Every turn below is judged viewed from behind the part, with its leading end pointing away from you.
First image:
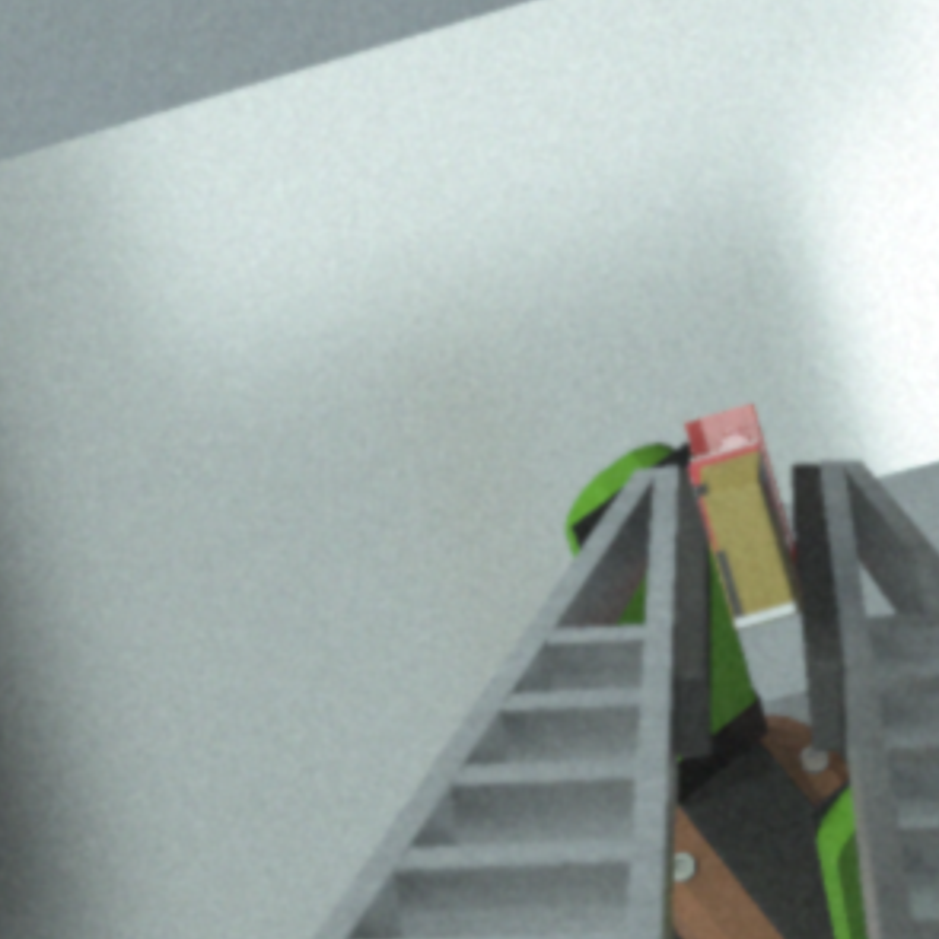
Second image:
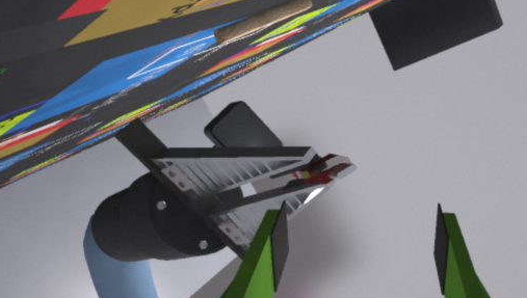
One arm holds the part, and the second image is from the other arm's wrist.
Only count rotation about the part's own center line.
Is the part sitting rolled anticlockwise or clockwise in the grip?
anticlockwise
